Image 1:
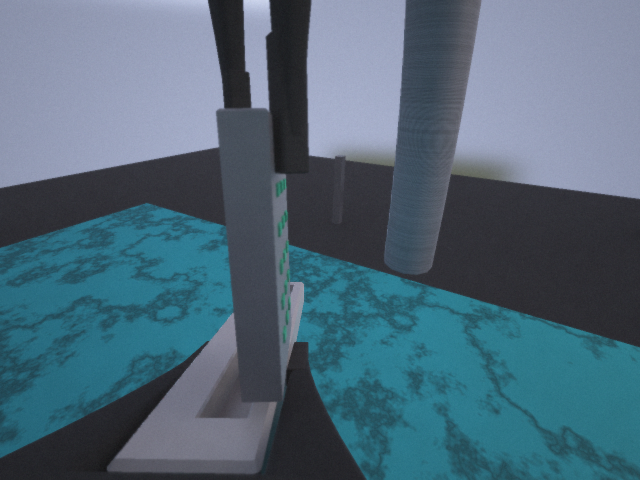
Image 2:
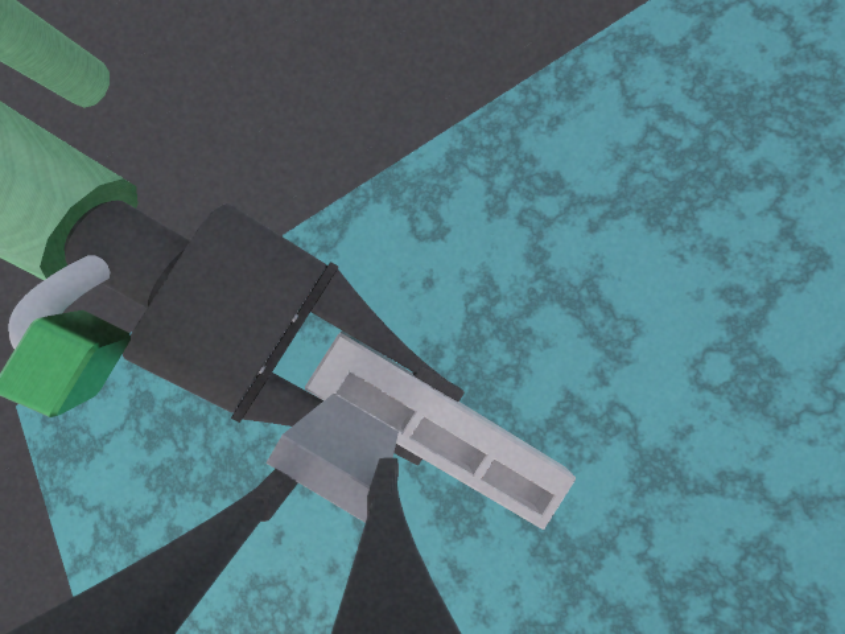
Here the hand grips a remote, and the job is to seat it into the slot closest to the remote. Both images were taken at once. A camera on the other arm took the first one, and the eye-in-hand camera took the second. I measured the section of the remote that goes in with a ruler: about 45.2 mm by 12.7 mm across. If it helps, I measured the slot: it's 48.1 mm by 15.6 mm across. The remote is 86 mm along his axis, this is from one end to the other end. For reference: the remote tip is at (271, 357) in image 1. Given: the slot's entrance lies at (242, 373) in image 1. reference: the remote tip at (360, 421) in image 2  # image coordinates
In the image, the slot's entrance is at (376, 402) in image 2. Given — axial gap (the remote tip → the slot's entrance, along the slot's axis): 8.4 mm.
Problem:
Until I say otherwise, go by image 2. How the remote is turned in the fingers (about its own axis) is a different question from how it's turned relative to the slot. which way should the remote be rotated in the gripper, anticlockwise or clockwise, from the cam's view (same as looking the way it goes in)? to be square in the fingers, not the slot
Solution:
anticlockwise
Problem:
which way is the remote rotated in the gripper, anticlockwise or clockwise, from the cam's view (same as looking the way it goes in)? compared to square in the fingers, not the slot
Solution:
clockwise
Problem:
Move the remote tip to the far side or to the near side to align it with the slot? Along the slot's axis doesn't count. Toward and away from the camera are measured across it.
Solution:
near side
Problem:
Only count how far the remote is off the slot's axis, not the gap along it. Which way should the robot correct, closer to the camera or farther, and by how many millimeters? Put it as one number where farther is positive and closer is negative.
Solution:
-9.6 mm
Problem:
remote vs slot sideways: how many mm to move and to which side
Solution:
8.1 mm, right
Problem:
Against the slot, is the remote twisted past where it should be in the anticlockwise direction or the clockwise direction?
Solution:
anticlockwise
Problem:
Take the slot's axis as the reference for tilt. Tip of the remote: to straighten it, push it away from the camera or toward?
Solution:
Toward
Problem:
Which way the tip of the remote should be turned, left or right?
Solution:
It should be turned to the left.
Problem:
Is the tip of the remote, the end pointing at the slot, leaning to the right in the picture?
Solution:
Yes
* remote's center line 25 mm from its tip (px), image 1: (267, 297)
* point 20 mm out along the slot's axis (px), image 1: (241, 325)
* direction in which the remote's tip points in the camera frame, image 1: [0.01, 0.97, 0.24]
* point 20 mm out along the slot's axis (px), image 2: (375, 413)
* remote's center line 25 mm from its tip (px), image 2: (353, 433)
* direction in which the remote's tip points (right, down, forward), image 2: [0.02, 0.02, 1.00]
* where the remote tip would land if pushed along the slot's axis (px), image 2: (361, 417)
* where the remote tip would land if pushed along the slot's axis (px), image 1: (271, 378)
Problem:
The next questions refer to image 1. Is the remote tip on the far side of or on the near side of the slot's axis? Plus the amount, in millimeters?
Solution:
near side, 5.7 mm
